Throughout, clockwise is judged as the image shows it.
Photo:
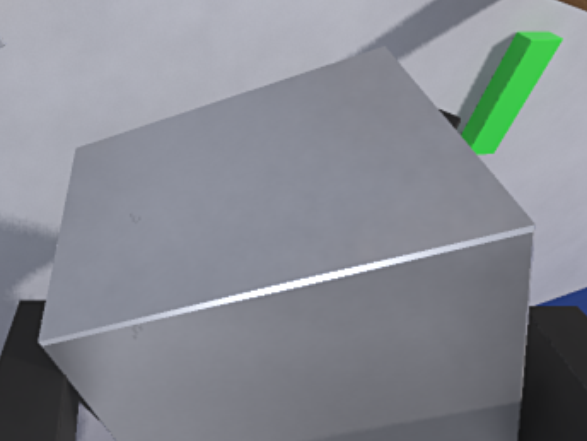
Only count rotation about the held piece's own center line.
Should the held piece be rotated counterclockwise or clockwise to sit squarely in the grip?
Clockwise
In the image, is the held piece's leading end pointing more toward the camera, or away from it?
Away
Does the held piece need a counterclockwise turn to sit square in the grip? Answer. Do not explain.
No
